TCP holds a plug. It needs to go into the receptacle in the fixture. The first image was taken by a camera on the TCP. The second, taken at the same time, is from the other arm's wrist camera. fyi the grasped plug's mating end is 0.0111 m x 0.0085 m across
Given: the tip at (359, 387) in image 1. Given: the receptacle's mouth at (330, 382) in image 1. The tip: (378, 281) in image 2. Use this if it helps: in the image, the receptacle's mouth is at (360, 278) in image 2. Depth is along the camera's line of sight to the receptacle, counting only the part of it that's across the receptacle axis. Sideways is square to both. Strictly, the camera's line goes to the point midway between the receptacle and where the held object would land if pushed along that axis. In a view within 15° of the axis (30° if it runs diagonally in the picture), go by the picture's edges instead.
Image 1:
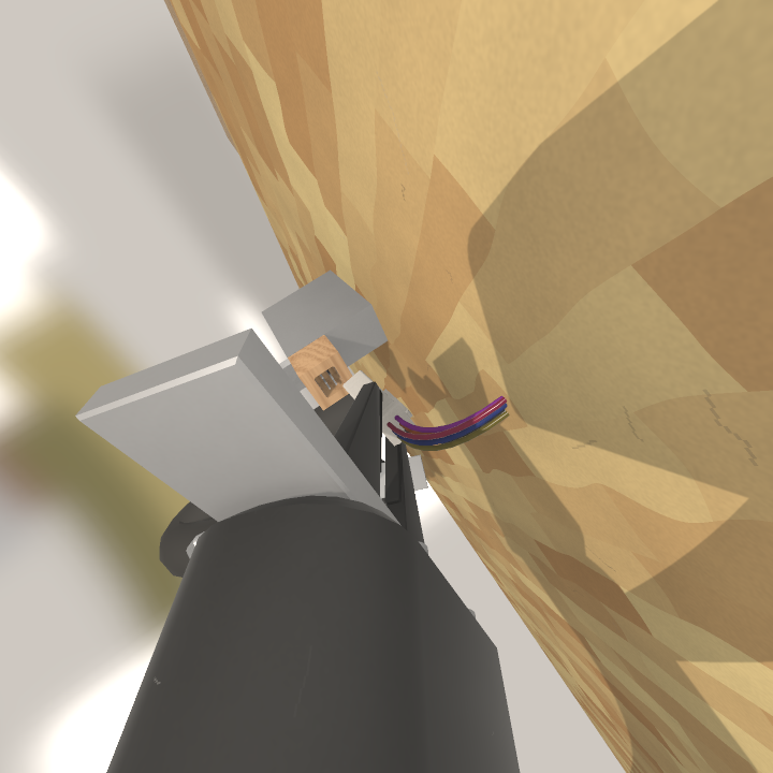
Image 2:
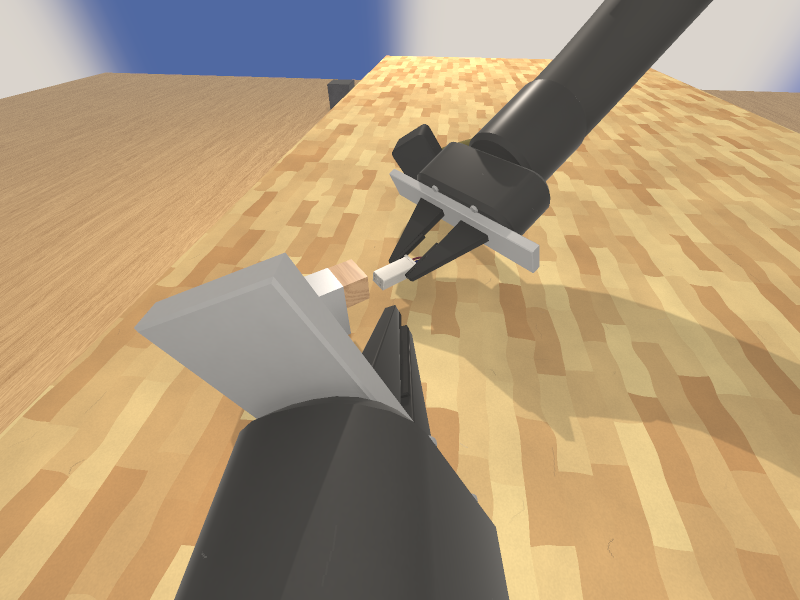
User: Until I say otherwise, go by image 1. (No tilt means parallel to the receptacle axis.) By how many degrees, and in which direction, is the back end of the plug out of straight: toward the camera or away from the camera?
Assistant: 6°, toward the camera

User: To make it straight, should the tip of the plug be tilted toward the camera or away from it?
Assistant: The tip should be tilted 6° toward the camera.

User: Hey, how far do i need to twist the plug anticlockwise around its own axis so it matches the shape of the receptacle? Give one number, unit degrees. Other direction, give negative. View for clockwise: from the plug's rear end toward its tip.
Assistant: -7

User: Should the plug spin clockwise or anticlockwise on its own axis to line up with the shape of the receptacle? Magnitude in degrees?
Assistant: 7 degrees clockwise

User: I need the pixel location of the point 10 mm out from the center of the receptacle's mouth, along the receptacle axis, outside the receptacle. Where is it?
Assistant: (340, 396)

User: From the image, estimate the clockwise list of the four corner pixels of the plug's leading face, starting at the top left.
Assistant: (341, 385), (360, 369), (376, 389), (358, 404)

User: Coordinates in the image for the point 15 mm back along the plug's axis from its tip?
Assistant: (377, 406)

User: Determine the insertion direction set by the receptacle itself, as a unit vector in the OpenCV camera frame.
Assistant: [-0.45, -0.51, 0.73]

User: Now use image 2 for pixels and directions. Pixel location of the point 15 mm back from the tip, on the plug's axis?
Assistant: (396, 272)

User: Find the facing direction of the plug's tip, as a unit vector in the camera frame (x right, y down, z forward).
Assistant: [-0.76, 0.42, -0.50]

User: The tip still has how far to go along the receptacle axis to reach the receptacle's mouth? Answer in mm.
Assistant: 11.6 mm

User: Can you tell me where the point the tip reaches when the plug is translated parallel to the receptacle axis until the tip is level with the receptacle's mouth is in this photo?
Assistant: (361, 288)

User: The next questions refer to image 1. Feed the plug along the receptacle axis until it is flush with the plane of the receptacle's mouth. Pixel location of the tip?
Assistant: (347, 371)

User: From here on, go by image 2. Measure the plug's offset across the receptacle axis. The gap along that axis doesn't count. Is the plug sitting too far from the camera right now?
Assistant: Yes

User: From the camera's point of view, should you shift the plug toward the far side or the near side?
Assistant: The near side

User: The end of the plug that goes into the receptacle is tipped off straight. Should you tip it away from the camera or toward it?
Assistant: away

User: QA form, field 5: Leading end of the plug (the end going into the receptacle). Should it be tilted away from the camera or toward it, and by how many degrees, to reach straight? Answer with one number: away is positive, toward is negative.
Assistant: 7°

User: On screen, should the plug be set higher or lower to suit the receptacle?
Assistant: higher

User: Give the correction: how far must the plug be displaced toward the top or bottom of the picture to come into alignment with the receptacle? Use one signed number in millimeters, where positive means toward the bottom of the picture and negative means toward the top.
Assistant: -5.4 mm
